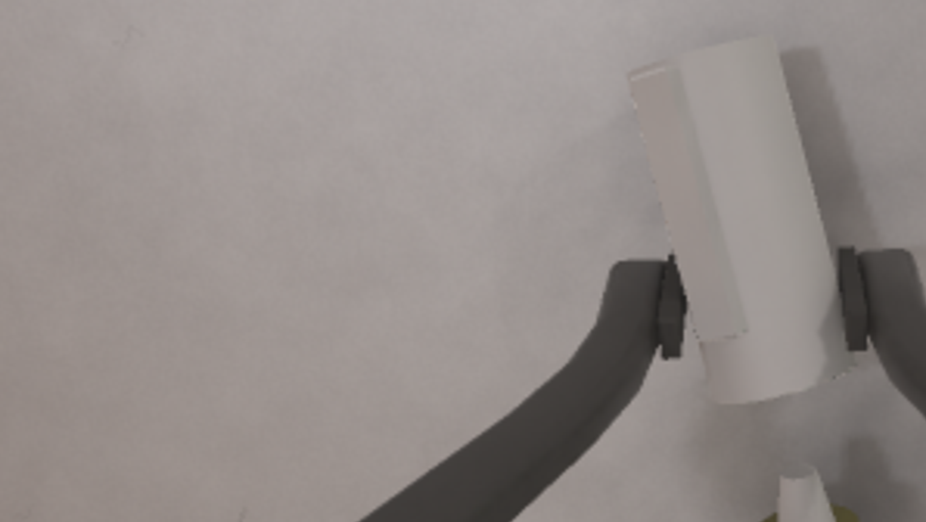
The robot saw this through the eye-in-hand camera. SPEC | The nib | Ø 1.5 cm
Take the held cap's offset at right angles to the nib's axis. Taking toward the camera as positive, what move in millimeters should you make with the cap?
2.5 mm
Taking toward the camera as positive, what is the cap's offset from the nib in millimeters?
-2.5 mm
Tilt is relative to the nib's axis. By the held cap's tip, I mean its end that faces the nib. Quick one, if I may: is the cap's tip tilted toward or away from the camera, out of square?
Toward
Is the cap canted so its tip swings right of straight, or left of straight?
Right
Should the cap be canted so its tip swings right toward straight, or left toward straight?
Left
